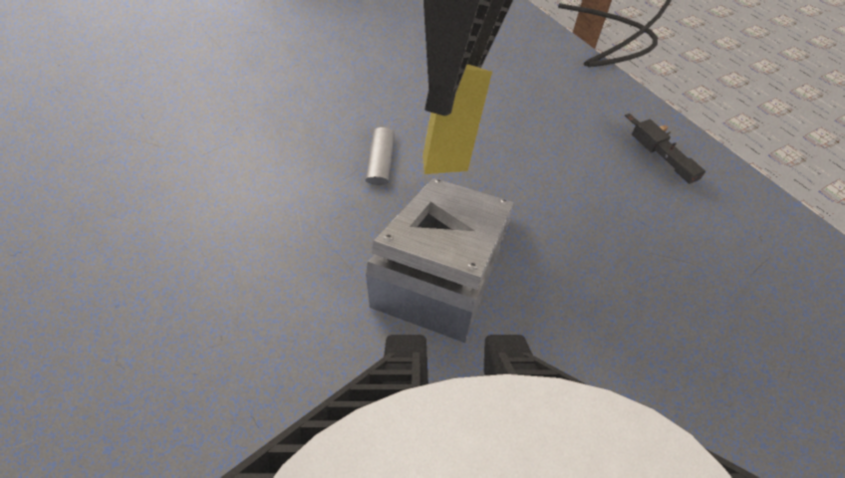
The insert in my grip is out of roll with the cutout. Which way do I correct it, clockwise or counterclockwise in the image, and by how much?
Clockwise, by 21°.
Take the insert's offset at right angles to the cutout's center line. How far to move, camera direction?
25.9 mm toward the camera.
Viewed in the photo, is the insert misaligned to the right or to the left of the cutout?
Left
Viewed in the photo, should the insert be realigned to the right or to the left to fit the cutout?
Right
